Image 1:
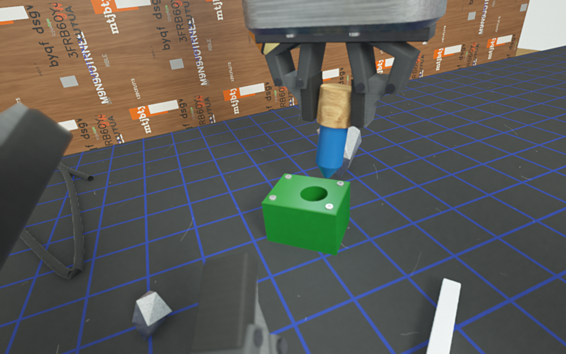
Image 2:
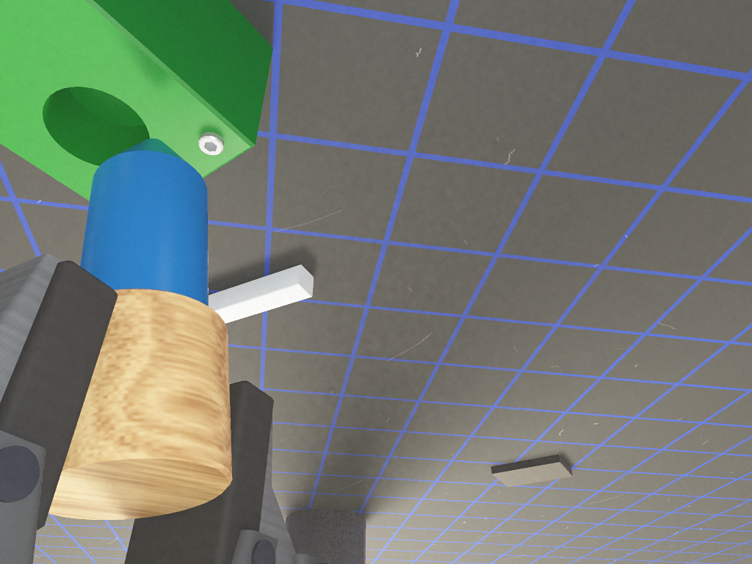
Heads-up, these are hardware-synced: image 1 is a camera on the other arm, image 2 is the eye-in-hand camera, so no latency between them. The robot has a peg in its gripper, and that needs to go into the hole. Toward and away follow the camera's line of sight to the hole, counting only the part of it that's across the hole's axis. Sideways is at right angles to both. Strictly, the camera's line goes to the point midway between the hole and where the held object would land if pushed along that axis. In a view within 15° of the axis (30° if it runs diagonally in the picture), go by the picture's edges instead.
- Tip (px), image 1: x=326, y=176
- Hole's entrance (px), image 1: x=313, y=193
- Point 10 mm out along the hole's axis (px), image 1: x=313, y=180
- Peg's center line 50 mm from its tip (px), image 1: x=337, y=101
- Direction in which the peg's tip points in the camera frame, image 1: [-0.07, 0.89, 0.46]
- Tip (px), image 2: x=154, y=147
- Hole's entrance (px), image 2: x=97, y=130
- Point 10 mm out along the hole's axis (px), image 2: x=80, y=168
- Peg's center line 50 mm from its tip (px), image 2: x=136, y=426
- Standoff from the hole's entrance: 0.69 cm
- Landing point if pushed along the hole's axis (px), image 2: x=163, y=121
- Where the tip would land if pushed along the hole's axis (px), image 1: x=327, y=185
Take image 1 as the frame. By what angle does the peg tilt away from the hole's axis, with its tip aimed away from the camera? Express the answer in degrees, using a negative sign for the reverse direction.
-4
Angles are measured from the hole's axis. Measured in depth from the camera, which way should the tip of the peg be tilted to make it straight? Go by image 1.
Away from the camera
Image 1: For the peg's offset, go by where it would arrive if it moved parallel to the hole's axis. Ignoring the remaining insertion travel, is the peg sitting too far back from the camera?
Yes.
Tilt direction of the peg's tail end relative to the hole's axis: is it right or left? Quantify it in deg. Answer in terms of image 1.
Right, 9 degrees
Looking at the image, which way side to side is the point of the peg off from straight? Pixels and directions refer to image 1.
Left
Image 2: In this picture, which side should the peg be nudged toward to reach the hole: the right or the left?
It should be nudged toward the left.
